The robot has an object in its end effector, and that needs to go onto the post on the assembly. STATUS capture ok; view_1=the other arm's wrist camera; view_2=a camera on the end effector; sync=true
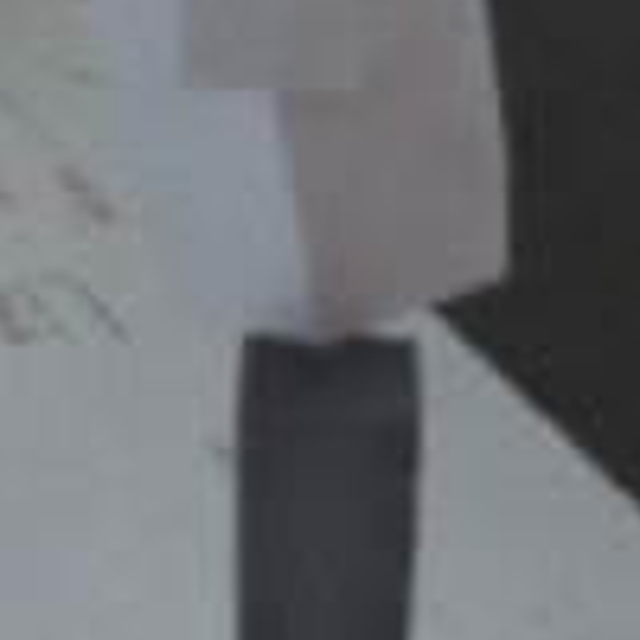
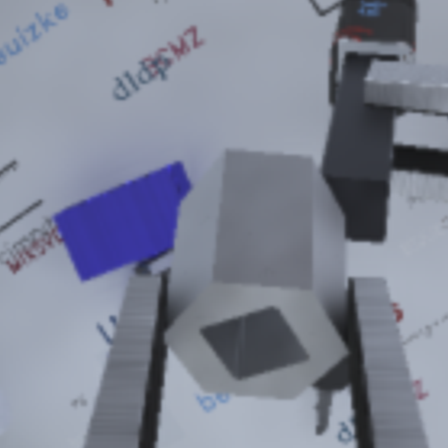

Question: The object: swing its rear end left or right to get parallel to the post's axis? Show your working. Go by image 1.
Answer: Leading end at (339, 241)
10 mm back along its center line: (318, 125)
If it were straight, that would be at (343, 118)
The difference has a component of 25.0 px left
At about 13.76 px/mm, that's 25.0 / 13.76 = 1.8 mm
Its rear end leans asin(1.8 / 10) = 10° that way, so its leading end points right
Answer: Right
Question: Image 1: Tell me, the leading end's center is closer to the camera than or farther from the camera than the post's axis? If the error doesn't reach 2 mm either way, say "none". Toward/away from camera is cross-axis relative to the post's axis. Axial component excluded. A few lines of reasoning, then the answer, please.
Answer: Image 1: leading end at (339, 241), post at (329, 374)
Image 2: leading end at (262, 208), post at (352, 210)
Let g be the gap along the axis, d the offset away from image 1's camera, and s the offset to the right in image 1
s ≈ 0.4 mm
In image 1 it looks 10.1 mm out along the axis: 0.88 g + 0.47 d = 10.1
In image 2 it looks -15.5 mm across the axis (right is positive): -1.0 d - 0.06 s = -15.5
Solving: g = 3.2 mm, d = 15.5 mm
Answer: Farther
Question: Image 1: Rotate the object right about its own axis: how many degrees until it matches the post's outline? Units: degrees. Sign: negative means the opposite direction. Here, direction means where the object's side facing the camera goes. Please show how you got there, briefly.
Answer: Across its leading end, its midline runs from (174, 304) to (497, 183)
Matched to the post, that would run from (163, 266) to (519, 218)
So it's rolled about 25° right
Answer: -25
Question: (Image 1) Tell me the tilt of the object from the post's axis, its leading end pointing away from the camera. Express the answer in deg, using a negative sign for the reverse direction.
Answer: 6
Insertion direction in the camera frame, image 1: [-0.03, 0.79, 0.61]
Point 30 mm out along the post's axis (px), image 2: (337, 305)
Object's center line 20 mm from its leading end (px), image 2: (258, 288)
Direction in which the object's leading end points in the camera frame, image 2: [0.03, -0.70, 0.71]
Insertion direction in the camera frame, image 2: [0.14, -0.55, 0.82]
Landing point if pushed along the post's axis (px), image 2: (265, 200)
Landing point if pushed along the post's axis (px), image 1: (338, 278)
